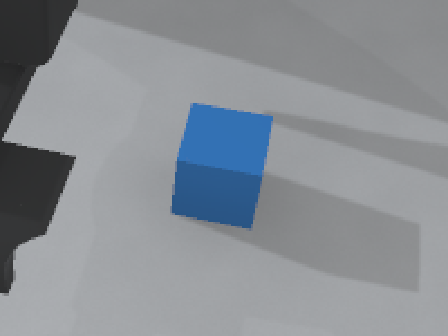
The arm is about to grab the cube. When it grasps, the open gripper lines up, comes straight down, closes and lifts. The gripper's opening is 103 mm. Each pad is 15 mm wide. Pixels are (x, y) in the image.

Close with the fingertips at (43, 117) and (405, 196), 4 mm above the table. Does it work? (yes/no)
yes
